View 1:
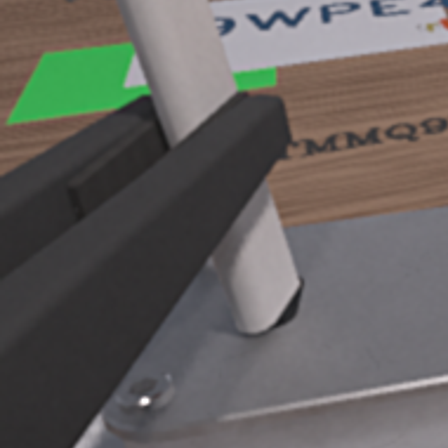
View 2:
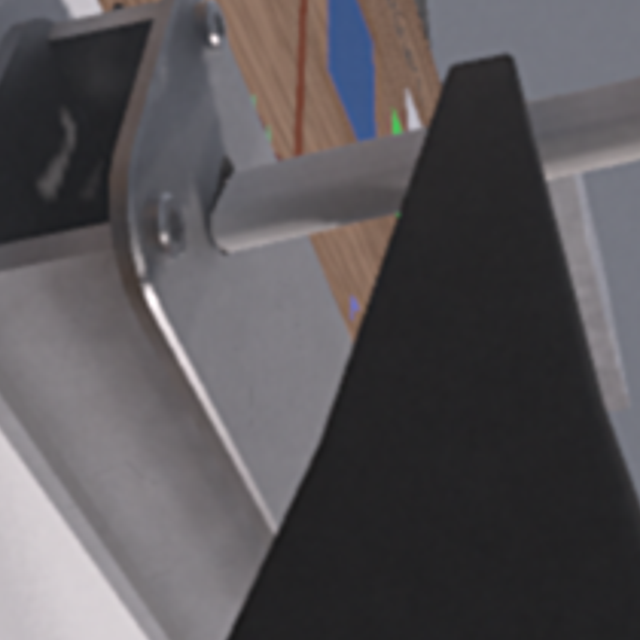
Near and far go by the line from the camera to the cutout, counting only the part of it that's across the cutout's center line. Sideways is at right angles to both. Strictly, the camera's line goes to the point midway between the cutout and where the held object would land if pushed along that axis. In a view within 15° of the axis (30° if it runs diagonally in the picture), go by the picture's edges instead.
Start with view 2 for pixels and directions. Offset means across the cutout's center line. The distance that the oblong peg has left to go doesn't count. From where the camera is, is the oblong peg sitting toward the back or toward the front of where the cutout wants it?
front

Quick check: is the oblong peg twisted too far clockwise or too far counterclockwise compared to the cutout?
clockwise

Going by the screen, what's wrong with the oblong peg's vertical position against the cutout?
It's low

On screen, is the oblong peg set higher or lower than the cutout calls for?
lower

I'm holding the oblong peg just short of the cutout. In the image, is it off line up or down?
down

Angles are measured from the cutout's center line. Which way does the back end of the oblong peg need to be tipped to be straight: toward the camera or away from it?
The back end needs to be tipped away from the camera.

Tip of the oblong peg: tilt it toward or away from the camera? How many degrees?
Toward, 3°

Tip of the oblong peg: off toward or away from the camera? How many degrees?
Away, 3°
